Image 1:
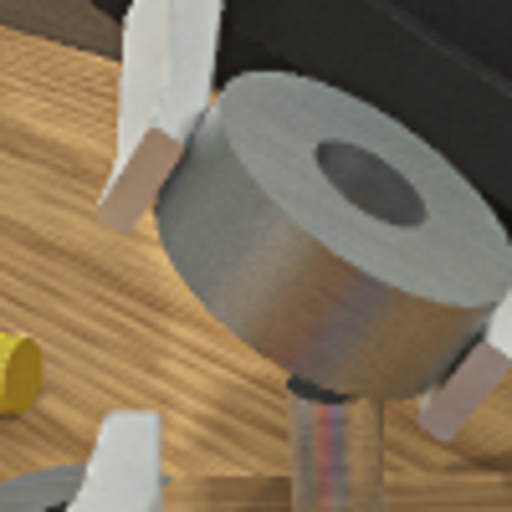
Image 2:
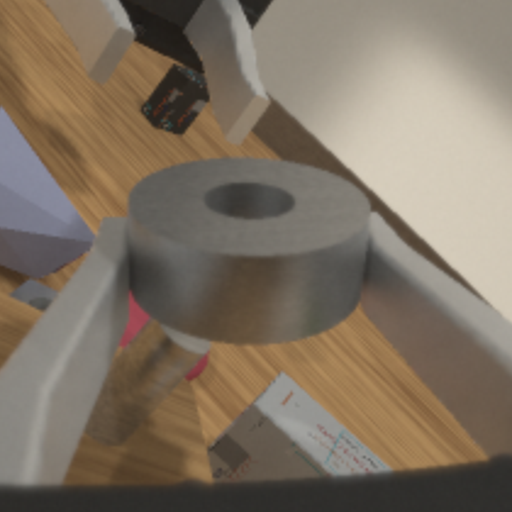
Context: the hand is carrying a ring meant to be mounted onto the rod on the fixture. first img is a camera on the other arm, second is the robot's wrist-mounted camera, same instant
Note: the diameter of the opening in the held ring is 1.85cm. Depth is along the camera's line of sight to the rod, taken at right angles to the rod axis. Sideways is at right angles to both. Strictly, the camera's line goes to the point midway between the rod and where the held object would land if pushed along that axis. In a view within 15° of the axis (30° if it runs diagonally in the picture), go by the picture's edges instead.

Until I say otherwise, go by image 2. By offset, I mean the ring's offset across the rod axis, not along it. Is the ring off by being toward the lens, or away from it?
Away from the lens, 2.5 mm.
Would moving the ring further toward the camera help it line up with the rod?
Yes
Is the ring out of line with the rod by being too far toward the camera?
No
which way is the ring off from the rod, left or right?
right
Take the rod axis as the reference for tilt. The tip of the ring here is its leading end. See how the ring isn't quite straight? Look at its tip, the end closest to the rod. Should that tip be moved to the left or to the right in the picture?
Left
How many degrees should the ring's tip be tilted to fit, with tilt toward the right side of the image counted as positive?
-33°
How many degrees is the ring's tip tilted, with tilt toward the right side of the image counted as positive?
33°
